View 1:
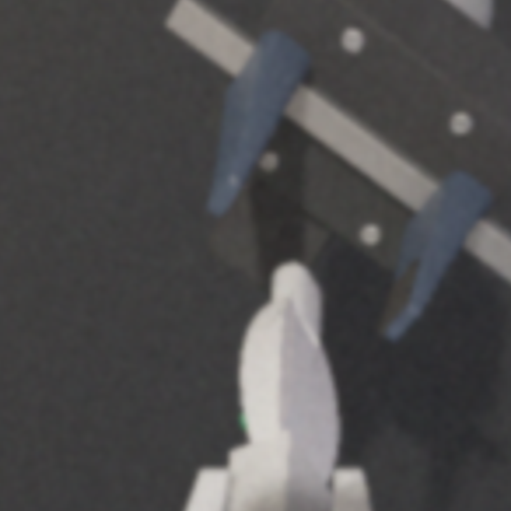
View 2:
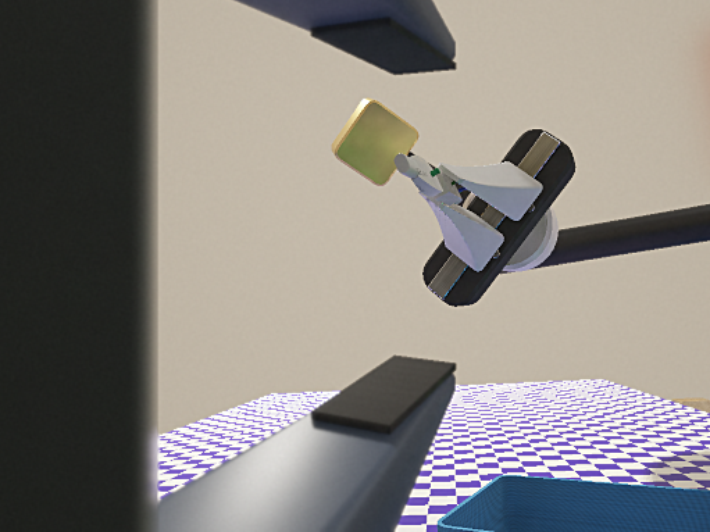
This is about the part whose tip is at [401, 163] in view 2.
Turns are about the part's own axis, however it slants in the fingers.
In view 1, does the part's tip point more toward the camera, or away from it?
Away
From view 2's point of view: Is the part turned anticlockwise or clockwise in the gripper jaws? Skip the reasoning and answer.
Clockwise
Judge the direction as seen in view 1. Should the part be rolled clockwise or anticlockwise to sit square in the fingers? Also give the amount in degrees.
Clockwise, 26 deg
